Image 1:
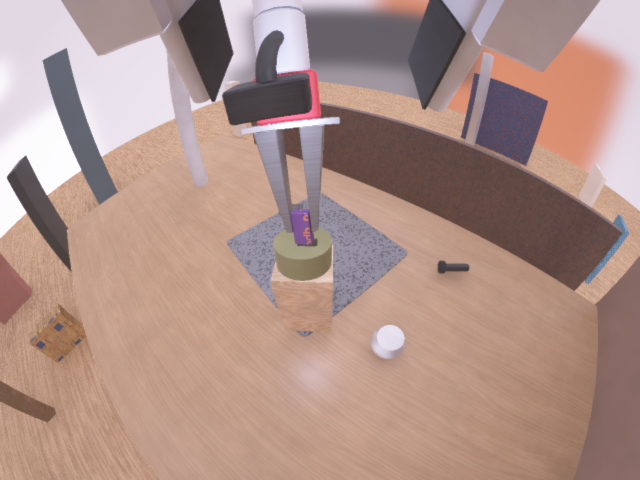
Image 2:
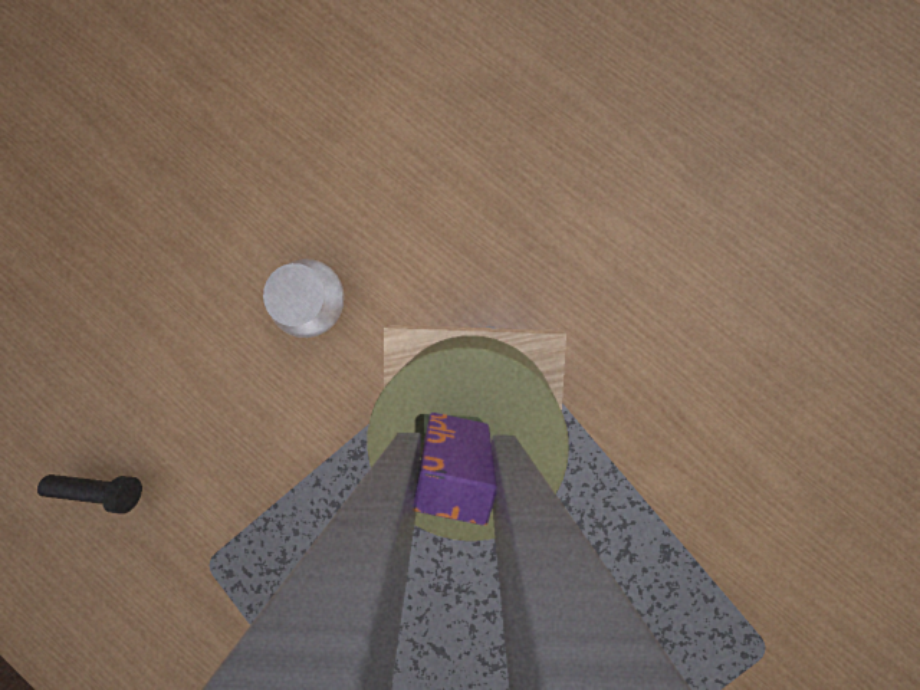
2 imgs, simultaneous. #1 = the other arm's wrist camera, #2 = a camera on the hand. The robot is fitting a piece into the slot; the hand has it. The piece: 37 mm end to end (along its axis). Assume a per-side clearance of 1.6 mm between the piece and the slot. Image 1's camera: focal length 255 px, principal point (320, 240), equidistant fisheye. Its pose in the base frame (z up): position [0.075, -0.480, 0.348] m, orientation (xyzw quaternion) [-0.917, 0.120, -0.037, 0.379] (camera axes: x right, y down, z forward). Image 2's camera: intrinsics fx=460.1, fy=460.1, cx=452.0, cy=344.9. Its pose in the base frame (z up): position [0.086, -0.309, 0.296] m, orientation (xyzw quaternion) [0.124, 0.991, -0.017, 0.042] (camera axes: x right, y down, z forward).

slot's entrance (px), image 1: (307, 242)
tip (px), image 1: (304, 242)
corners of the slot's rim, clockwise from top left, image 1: (298, 238), (317, 238), (317, 246), (296, 246)
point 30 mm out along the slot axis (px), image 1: (306, 218)
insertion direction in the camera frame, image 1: [0.02, 0.81, 0.58]
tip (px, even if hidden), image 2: (456, 433)
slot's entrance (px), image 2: (448, 437)
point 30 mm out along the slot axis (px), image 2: (436, 477)
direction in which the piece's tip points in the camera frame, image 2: [0.02, -0.25, 0.97]
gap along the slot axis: 1.4 mm
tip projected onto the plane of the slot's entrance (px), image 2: (456, 431)
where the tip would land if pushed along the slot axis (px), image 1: (304, 243)
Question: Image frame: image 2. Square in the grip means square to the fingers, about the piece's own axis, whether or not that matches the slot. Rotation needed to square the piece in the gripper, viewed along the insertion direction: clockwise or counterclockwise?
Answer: Counterclockwise
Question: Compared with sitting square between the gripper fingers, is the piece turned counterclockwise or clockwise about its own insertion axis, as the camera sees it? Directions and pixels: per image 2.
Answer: Clockwise
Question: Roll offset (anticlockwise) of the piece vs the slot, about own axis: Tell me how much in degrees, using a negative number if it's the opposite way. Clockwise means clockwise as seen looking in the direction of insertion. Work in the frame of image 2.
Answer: -11.3
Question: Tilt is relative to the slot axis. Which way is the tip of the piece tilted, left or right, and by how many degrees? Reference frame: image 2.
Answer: Left, 5.7 degrees
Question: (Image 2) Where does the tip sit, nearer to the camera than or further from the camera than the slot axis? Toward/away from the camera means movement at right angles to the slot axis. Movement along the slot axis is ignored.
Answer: nearer
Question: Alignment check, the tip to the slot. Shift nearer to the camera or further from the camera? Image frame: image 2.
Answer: further
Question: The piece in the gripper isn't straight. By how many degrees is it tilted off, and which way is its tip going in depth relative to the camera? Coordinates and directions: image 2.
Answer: 5.0°, tip toward the camera
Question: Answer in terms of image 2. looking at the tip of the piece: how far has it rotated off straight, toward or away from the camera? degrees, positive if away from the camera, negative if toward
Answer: -5.0°
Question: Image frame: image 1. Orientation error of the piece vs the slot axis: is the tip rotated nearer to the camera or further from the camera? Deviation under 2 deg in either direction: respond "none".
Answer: nearer
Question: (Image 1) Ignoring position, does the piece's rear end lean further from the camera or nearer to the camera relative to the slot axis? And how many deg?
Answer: 6.7 deg further
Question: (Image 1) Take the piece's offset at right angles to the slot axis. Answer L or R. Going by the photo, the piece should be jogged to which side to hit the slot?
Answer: R
